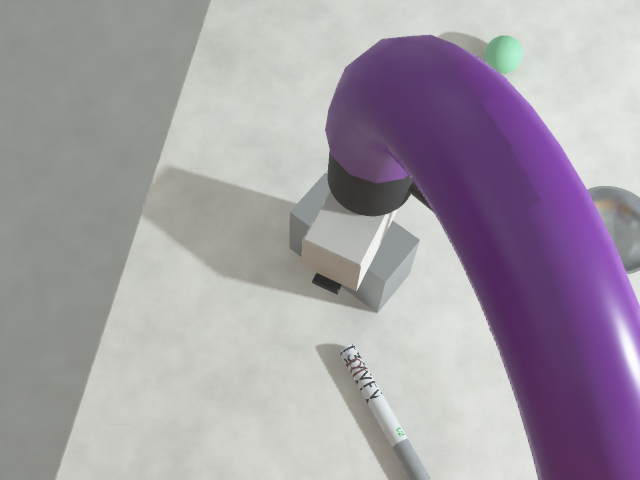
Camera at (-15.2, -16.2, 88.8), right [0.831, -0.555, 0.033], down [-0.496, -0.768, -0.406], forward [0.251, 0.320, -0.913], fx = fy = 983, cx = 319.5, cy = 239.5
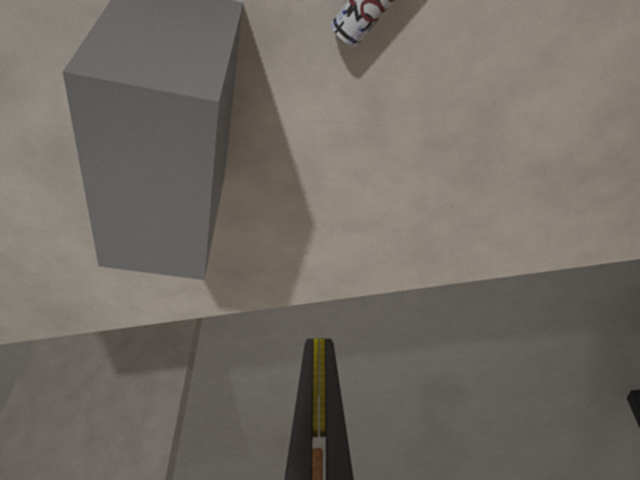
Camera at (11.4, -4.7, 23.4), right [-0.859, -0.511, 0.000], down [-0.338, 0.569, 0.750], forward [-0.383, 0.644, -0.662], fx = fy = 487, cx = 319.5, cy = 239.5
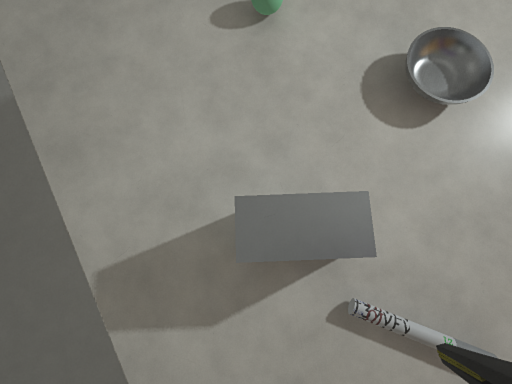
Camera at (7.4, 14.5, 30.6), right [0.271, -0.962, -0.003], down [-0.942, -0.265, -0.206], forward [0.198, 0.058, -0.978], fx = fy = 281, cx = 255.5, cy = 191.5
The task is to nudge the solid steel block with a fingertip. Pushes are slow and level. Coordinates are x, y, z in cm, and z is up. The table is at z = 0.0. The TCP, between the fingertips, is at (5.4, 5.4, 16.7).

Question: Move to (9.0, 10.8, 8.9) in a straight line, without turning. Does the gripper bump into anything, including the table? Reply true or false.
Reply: false
